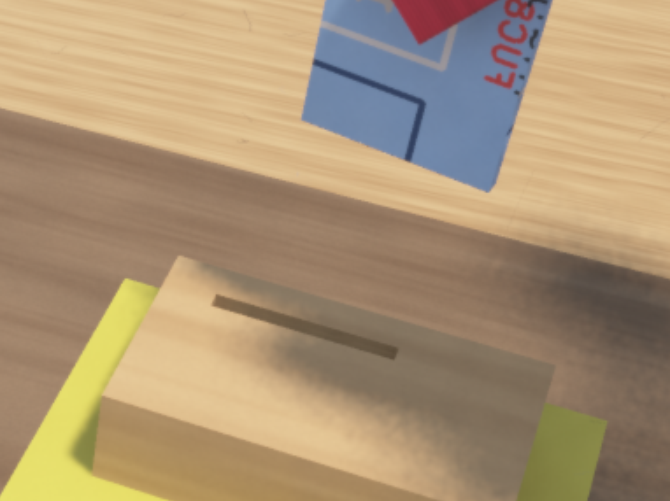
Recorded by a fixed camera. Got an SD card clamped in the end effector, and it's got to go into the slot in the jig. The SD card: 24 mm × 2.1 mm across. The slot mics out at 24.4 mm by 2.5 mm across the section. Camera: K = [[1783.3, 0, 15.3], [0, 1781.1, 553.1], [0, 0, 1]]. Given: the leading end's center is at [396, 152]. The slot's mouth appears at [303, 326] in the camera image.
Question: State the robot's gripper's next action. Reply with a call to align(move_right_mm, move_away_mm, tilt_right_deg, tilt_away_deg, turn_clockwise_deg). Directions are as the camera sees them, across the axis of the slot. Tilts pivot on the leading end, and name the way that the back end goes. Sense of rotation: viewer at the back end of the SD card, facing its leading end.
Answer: align(-5.9, -2.0, 0, 0, -10)
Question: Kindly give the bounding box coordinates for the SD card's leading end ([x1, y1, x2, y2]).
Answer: [300, 112, 495, 194]
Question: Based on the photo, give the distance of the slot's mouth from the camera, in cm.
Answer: 23.3 cm
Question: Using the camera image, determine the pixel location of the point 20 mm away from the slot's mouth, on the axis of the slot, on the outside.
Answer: [333, 199]
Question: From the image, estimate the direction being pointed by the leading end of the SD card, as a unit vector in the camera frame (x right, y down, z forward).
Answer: [-0.05, 0.67, 0.74]
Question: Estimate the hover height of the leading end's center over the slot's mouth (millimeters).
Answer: 26.8 mm
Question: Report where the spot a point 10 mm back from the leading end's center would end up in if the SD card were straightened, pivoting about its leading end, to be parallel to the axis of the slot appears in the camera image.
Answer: [415, 78]
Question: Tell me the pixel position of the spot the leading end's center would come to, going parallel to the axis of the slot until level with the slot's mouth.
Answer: [351, 326]
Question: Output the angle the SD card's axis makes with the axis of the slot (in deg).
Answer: 0 deg
